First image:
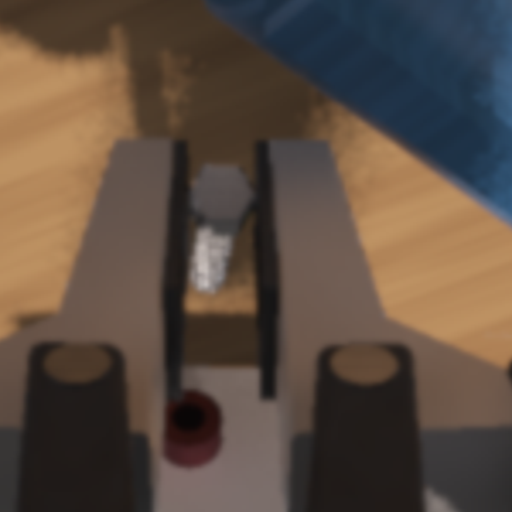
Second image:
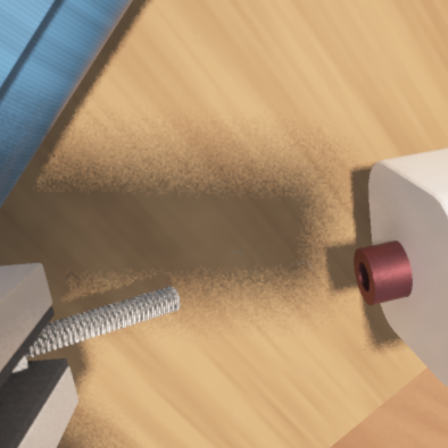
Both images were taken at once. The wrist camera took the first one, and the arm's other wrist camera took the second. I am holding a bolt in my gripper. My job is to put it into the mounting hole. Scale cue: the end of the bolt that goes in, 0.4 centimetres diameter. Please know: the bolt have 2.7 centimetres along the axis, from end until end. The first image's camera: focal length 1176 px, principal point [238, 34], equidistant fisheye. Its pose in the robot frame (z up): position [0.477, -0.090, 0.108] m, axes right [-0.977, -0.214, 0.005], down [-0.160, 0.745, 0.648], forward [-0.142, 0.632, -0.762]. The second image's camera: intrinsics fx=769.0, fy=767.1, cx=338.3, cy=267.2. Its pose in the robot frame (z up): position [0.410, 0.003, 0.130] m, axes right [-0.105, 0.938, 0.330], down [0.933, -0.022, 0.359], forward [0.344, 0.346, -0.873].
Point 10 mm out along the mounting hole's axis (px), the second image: [304, 290]
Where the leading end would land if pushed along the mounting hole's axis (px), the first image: [209, 407]
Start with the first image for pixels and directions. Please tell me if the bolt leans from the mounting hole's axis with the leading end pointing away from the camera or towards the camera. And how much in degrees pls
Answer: Away, 19.8°
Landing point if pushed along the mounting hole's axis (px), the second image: [359, 257]
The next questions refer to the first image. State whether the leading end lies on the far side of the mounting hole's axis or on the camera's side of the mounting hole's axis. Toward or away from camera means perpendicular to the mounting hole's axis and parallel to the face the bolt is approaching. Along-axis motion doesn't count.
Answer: Far side
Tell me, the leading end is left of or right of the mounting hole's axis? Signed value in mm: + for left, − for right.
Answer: -3
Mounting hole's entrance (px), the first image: [188, 417]
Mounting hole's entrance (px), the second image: [364, 277]
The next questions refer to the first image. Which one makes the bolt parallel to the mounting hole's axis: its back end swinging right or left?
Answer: Left
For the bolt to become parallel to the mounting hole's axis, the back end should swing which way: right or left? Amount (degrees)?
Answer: Left, 2.9°
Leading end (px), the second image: [174, 298]
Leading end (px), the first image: [207, 277]
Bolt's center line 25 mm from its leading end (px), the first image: [220, 200]
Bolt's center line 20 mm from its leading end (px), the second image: [41, 339]
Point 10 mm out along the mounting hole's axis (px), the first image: [186, 378]
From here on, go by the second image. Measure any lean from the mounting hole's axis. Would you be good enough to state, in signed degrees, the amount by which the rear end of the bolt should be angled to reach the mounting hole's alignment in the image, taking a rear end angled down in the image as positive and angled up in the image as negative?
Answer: -4.9°
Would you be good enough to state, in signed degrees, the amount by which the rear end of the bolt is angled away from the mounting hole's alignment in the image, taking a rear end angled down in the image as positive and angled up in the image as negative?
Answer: +4.9°
